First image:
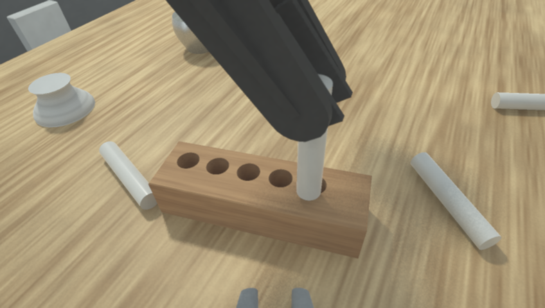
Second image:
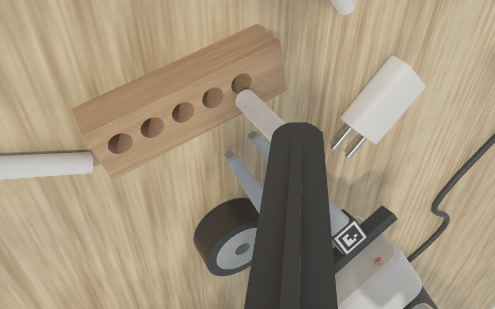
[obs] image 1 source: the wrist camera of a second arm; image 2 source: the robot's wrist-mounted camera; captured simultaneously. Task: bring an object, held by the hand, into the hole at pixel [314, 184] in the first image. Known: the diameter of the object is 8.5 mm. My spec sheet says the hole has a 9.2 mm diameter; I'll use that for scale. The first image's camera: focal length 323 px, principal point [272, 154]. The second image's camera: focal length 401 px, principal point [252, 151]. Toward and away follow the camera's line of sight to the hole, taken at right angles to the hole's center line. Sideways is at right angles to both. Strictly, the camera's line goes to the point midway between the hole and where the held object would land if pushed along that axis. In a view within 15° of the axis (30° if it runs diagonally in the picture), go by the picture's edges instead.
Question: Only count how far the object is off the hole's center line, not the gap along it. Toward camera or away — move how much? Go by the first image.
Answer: 5.3 mm away from the camera.
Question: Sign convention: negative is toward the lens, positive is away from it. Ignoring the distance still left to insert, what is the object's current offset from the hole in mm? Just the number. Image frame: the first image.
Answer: -5.3
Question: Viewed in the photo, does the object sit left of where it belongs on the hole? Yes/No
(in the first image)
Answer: Yes
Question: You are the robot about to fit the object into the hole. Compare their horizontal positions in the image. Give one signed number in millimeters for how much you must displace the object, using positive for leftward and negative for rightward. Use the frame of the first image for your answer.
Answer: -1.9 mm
